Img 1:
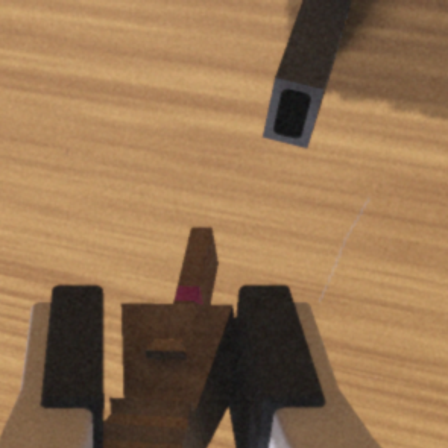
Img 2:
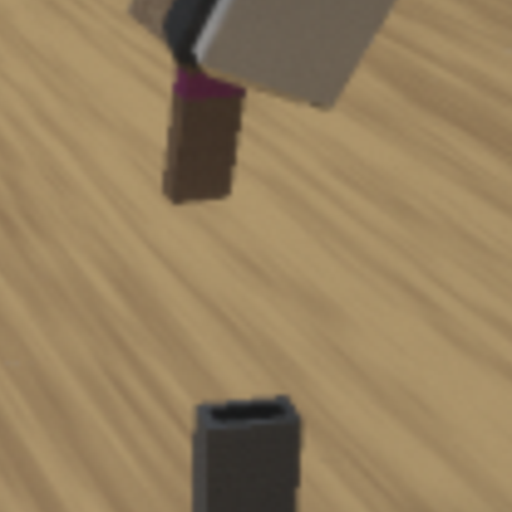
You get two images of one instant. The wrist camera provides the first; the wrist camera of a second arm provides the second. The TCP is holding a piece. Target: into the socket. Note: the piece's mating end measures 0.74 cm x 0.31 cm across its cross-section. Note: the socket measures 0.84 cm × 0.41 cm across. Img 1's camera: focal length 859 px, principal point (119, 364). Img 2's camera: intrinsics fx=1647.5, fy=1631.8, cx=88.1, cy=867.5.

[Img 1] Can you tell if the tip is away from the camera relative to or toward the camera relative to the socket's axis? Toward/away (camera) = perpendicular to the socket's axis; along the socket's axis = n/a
Away
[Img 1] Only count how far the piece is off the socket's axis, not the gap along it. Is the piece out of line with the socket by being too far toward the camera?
No
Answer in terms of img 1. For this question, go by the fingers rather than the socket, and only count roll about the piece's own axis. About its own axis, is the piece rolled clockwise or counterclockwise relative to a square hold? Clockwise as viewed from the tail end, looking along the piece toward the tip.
Counterclockwise
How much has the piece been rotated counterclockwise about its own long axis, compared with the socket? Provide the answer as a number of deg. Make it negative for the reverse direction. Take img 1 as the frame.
15
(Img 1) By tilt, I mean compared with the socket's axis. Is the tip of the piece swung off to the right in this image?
No.
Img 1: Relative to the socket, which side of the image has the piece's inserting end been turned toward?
Left
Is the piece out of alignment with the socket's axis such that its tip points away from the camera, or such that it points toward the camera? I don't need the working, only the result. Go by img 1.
Away
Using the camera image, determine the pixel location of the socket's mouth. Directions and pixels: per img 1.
(291, 114)
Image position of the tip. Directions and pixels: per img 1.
(205, 245)
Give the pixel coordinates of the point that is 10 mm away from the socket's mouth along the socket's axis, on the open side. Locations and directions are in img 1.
(275, 161)
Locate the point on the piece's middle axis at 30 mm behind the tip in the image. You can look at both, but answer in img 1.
(166, 423)
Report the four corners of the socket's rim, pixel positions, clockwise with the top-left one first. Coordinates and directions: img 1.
(283, 88), (311, 95), (299, 139), (273, 132)
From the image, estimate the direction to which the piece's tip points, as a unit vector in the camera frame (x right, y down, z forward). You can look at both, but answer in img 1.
[0.21, -0.79, 0.58]
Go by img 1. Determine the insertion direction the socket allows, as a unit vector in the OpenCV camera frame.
[0.32, -0.81, 0.49]
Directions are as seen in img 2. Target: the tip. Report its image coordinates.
(195, 195)
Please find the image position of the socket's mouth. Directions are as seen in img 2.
(248, 412)
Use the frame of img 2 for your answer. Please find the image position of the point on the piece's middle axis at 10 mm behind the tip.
(207, 103)
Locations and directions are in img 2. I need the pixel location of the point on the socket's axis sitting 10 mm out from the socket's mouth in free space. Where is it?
(251, 329)
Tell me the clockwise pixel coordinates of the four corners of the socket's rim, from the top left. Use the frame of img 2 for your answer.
(209, 408), (278, 401), (287, 415), (217, 423)
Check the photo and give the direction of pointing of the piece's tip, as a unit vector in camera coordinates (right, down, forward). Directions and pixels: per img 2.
[-0.08, 0.70, 0.71]
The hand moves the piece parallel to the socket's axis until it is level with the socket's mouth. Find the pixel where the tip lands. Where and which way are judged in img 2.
(192, 395)
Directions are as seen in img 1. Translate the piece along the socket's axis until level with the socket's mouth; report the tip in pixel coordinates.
(246, 131)
